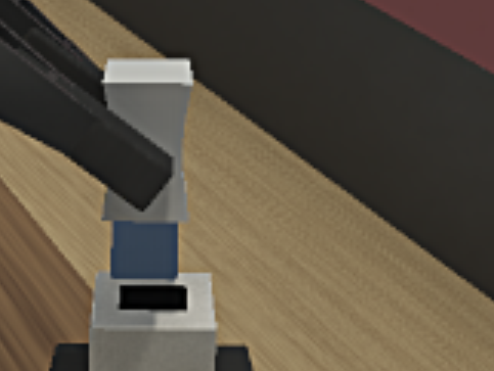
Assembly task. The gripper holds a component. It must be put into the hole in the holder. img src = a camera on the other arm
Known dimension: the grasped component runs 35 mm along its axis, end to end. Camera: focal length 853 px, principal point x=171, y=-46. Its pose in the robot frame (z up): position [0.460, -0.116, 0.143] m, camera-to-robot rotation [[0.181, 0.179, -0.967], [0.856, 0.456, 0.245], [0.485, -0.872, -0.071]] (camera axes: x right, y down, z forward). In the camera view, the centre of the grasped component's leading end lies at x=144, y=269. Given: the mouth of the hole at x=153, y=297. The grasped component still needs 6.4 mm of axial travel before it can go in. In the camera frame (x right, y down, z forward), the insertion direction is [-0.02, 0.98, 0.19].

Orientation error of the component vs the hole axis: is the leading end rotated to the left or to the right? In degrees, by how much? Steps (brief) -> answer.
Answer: Leading end at x=144, y=269
30 mm back along its center line: x=147, y=97
If it were straight, that would be at x=147, y=100
The difference has a component of 0.3 px to the right
At about 6.17 px/mm, that's 0.3 / 6.17 = 0.0 mm
Its back end leans asin(0.0 / 30) = 0° that way
=> 0°
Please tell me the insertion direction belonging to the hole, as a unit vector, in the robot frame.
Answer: [-0.01, 0.47, -0.88]
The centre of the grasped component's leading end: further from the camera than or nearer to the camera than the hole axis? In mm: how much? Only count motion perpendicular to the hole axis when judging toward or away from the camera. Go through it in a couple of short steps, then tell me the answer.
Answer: Leading end at x=144, y=269, hole at x=153, y=297
Gap along the axis ≈ 6.4 mm
Pushed straight in, it lands at x=143, y=304
Its miss has a component of 6.7 px nearer to the camera
Scale that way ≈ 3.44 px/mm
Offset = 6.7 / 3.44 = 1.9 mm
=> 1.9 mm nearer
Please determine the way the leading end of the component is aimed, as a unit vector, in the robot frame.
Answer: [0.03, 0.47, -0.88]
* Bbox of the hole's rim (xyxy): [119, 285, 186, 309]
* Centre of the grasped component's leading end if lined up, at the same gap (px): x=153, y=263
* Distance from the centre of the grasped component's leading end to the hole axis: 2.5 mm
